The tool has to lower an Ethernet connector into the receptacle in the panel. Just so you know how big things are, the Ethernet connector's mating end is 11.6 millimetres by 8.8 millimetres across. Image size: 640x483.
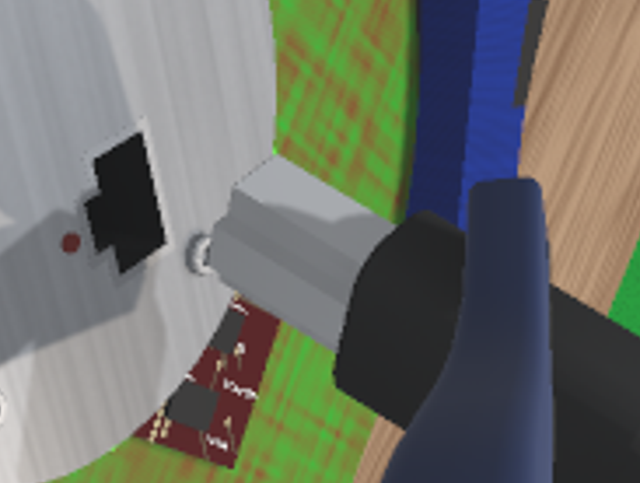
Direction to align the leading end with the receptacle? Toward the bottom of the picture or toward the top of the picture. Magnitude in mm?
1.0 mm down
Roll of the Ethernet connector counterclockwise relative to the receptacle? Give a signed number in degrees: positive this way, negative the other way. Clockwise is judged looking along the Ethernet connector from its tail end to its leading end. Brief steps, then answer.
Across its leading end, its midline runs from (237,262) to (253,168)
Matched to the receptacle, that would run from (235,263) to (254,167)
So it's rolled about 2° counterclockwise
So: 2
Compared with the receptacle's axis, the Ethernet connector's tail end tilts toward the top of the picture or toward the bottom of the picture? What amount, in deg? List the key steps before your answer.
Leading end at (244,216)
30 mm back along its center line: (514,381)
If it were straight, that would be at (524,275)
The difference has a component of 108.1 px toward the bottom of the picture
At about 11.4 px/mm, that's 108.1 / 11.4 = 9.5 mm
Its tail end leans asin(9.5 / 30) = 18° that way, so its leading end points toward the top of the picture
So: 18 degrees down
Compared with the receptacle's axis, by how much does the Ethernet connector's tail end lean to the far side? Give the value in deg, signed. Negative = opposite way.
14
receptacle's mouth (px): (130,203)
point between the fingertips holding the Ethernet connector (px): (530,356)
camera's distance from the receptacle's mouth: 17.1 cm
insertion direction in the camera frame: [-0.88, -0.23, 0.42]
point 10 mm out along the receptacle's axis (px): (213,221)
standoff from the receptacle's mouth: 12.2 mm
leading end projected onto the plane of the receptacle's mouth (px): (143,195)
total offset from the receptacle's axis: 1.9 mm
